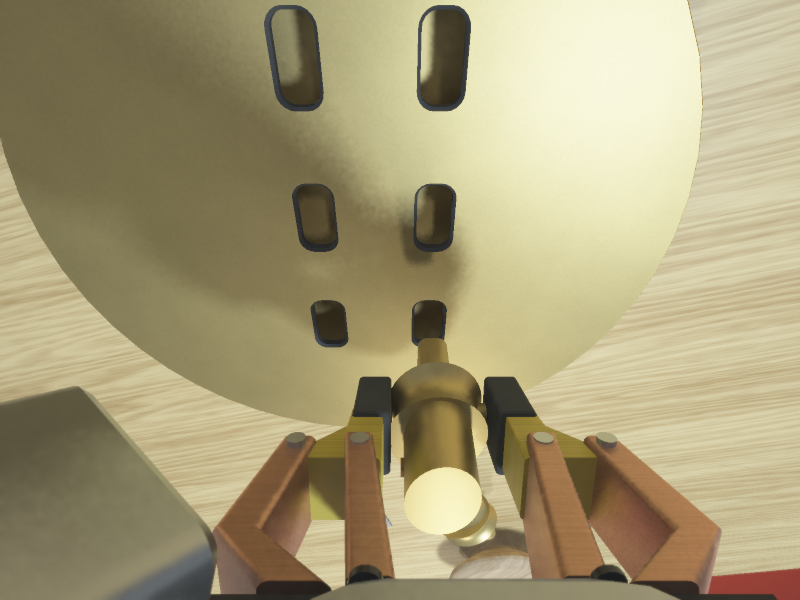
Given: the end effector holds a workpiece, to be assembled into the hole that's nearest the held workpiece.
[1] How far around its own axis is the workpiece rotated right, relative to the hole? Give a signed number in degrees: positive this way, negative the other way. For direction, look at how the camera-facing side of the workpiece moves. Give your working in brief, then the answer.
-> Across its leading end, its midline runs from [417, 358] to [444, 358]
Matched to the hole, that would run from [417, 358] to [444, 358]
So it's rolled about 0°
So: 0
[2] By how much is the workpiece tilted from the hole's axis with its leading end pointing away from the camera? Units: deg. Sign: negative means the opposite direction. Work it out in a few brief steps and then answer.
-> Leading end at [431, 358]
50 mm back along its center line: [441, 491]
If it were straight, that would be at [441, 491]
The difference has a component of 0.0 px farther from the camera
At about 1.88 px/mm, that's 0.0 / 1.88 = 0.0 mm
Its back end leans asin(0.0 / 50) = 0° that way
So: 0
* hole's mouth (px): [428, 324]
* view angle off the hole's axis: 42 deg
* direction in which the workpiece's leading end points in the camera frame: [0.00, -0.62, 0.79]
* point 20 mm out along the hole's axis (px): [431, 361]
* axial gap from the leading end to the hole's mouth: 18.6 mm
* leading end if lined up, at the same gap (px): [431, 358]
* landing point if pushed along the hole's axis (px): [428, 324]
